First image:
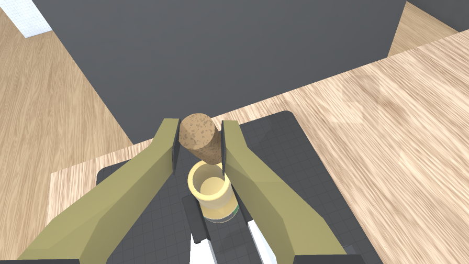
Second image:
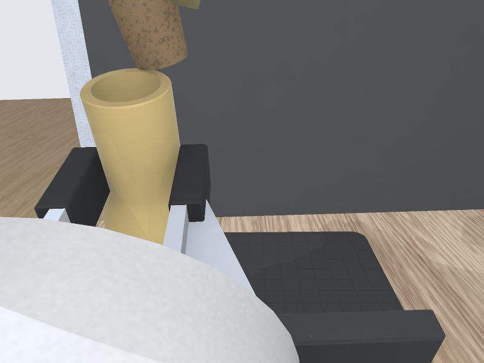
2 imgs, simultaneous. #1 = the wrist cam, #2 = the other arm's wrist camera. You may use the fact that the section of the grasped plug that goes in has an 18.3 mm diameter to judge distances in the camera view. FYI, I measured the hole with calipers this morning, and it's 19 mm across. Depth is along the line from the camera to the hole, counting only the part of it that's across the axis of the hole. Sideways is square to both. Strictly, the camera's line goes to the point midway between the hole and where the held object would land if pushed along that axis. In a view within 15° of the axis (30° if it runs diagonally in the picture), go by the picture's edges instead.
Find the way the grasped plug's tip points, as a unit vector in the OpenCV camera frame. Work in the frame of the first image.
[0.21, 0.38, 0.90]
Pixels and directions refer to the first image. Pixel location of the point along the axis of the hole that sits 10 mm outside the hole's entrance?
x=206, y=174
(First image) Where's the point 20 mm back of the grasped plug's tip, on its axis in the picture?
x=203, y=140
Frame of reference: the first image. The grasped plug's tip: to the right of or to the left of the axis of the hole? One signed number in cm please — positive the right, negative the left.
0.8
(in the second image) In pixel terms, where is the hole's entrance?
x=126, y=85
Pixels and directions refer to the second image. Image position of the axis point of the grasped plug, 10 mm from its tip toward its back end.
x=151, y=25
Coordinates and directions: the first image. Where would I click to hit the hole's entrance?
x=208, y=179
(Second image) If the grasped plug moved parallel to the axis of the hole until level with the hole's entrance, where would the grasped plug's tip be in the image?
x=163, y=64
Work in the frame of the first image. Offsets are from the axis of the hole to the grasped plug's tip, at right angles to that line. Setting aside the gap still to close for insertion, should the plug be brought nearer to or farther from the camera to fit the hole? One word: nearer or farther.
nearer
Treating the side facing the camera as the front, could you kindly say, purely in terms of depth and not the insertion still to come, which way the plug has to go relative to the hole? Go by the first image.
Toward the front
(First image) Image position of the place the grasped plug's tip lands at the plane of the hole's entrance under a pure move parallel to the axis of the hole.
x=214, y=152
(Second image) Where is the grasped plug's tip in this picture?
x=162, y=59
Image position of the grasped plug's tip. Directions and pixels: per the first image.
x=214, y=152
